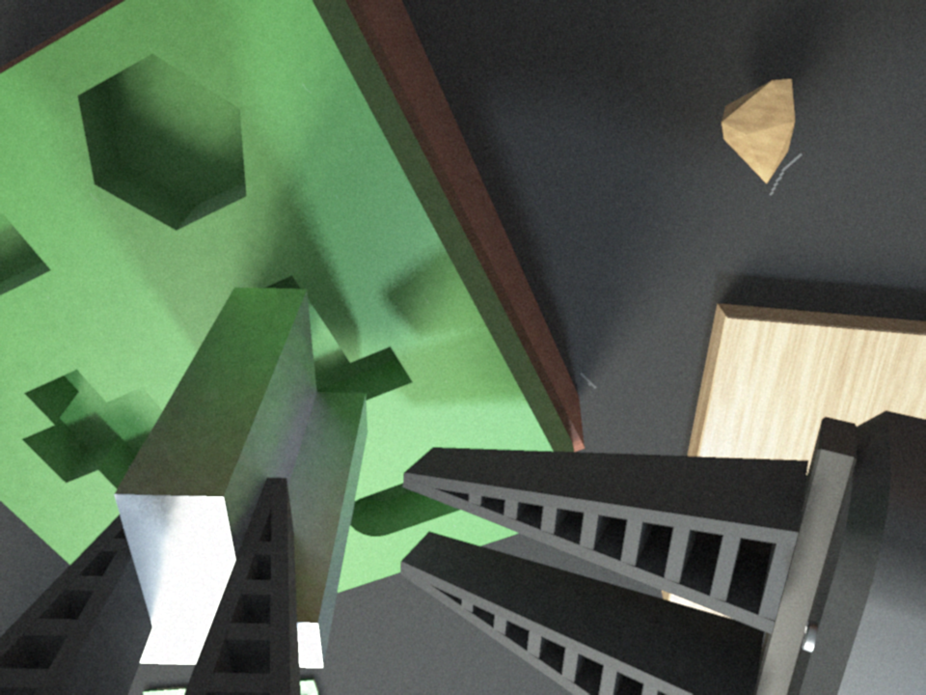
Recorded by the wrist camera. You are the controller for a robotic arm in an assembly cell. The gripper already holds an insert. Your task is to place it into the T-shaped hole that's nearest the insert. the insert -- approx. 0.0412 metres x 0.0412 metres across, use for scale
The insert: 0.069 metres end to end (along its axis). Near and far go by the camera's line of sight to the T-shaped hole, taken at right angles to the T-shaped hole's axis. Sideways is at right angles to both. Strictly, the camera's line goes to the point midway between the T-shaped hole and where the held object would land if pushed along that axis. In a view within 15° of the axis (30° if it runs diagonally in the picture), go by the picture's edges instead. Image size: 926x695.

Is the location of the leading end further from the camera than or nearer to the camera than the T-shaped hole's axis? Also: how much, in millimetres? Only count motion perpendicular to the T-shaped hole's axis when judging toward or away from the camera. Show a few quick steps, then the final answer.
Leading end at (279, 363), T-shaped hole at (306, 351)
Gap along the axis ≈ 15.4 mm
Pushed straight in, it lands at (292, 330)
Its miss has a component of 15.0 px nearer to the camera
Scale that way ≈ 3.15 px/mm
Offset = 15.0 / 3.15 = 4.8 mm
So: Nearer, 4.8 mm
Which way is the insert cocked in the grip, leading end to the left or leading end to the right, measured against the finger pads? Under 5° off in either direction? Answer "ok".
ok
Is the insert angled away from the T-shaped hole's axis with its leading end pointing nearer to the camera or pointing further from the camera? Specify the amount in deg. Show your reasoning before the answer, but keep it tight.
Leading end at (279, 363)
50 mm back along its center line: (222, 508)
If it were straight, that would be at (223, 510)
The difference has a component of 1.2 px nearer to the camera
At about 3.76 px/mm, that's 1.2 / 3.76 = 0.3 mm
Its rear end leans asin(0.3 / 50) = 0° that way
So: 0°
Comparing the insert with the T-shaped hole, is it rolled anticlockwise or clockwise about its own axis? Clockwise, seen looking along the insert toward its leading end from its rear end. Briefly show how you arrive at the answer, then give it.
Across its leading end, its midline runs from (195, 361) to (364, 365)
Matched to the T-shaped hole, that would run from (210, 392) to (353, 332)
So it's rolled about 27° clockwise
So: Clockwise
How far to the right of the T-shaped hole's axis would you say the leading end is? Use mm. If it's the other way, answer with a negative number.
-5.3
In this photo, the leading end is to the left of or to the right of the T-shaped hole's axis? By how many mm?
Left, 5.3 mm
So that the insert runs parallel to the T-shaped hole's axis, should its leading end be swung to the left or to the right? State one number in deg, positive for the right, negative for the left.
0
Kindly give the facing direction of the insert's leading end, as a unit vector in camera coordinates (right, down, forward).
[0.01, -0.53, 0.85]
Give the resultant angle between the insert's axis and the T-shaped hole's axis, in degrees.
1°
